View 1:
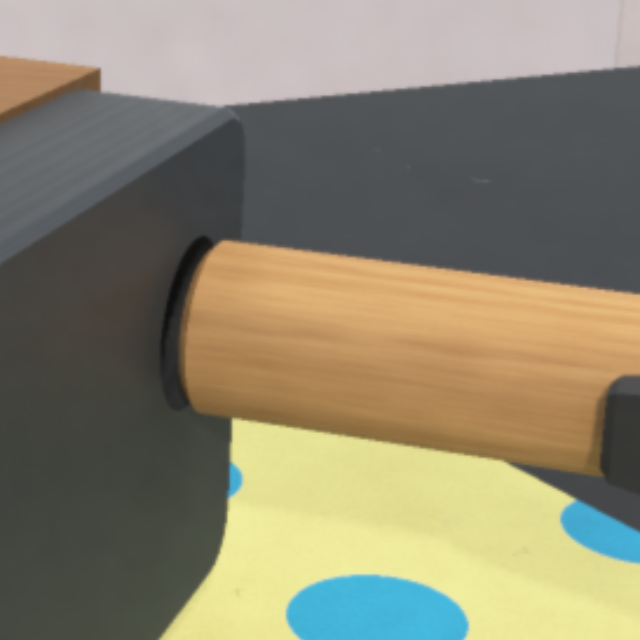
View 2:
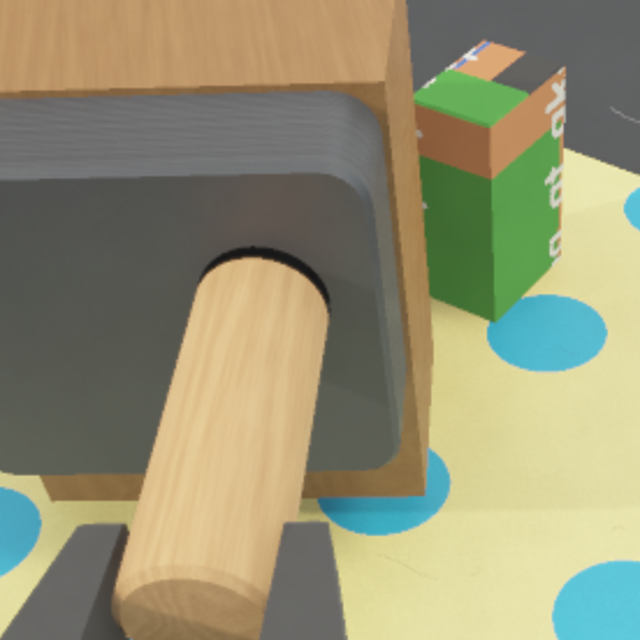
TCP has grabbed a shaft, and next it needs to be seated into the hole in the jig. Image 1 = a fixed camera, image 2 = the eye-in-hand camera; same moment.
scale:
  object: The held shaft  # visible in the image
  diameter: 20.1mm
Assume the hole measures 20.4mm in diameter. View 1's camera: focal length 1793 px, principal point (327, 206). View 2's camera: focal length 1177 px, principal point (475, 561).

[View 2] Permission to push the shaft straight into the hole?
Yes. It's lined up and straight, so push it straight in.
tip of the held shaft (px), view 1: (205, 325)
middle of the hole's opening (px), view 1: (192, 323)
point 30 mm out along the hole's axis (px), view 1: (446, 362)
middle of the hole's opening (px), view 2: (264, 302)
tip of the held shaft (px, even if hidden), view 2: (262, 309)
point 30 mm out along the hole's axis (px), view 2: (236, 439)
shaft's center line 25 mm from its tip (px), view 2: (238, 421)
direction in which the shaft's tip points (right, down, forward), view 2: [0.02, -0.76, 0.65]
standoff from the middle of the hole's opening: 1.7 mm
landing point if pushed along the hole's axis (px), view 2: (264, 302)
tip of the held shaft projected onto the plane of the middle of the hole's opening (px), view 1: (191, 323)
